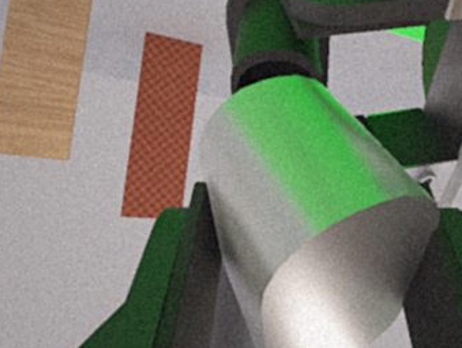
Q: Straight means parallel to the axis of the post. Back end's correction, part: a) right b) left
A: b
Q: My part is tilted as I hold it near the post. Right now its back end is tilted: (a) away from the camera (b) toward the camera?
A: b
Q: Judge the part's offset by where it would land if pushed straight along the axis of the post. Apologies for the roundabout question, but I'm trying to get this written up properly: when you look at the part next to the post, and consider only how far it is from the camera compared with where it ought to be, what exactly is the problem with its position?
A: It's too close to the camera
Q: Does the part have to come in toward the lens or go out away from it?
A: out
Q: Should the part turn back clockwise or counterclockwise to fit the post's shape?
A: counterclockwise
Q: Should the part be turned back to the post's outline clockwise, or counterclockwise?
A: counterclockwise
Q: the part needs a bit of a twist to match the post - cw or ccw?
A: ccw
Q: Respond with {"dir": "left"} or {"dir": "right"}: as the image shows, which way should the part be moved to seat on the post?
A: {"dir": "right"}
